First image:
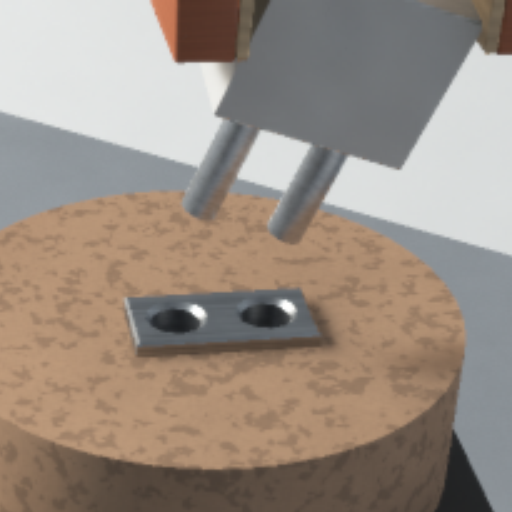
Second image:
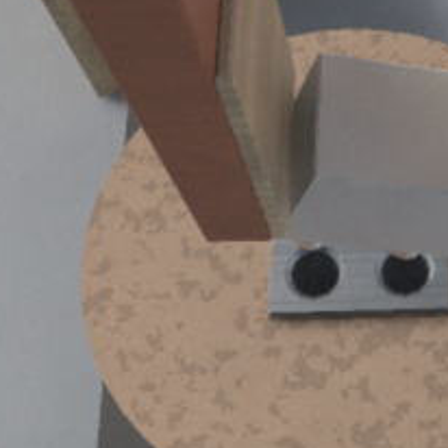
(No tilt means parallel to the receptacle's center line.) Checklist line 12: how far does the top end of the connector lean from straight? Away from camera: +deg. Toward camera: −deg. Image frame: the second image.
-13°
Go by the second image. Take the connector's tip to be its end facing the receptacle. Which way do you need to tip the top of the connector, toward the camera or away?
away
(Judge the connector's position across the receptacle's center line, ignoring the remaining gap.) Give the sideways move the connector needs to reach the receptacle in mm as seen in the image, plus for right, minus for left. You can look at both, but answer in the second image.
-1.0 mm
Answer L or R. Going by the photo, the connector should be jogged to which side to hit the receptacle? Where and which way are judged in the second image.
L
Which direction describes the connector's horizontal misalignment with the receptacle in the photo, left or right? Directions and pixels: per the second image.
Right
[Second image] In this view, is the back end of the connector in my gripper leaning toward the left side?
No
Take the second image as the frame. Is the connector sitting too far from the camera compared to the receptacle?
No
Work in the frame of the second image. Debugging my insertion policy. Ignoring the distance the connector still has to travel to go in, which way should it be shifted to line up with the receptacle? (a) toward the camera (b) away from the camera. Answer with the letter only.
b
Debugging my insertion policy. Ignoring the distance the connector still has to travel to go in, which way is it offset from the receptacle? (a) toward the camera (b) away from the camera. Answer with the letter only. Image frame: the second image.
a
